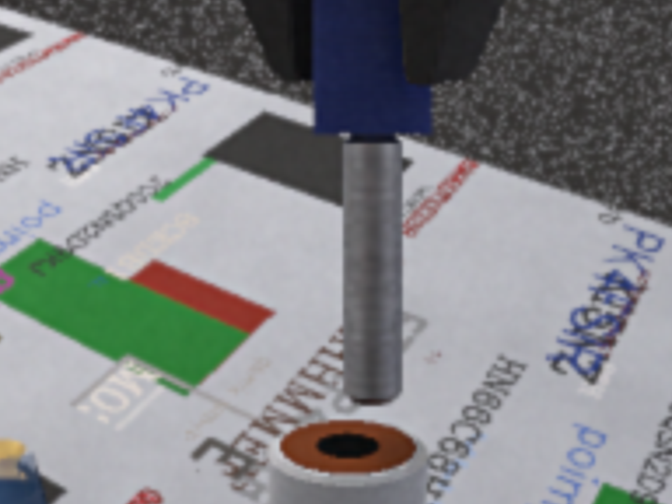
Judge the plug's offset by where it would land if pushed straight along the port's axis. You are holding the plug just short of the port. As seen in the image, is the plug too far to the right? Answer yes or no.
Yes
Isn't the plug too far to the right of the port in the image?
Yes
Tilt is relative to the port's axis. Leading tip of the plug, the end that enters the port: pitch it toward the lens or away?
Away
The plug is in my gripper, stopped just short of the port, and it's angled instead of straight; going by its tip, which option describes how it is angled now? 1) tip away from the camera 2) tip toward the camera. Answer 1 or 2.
2
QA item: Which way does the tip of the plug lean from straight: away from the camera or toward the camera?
The tip leans 8° toward the camera.
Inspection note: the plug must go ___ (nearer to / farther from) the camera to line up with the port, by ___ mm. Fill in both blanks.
Nearer to, 1 mm
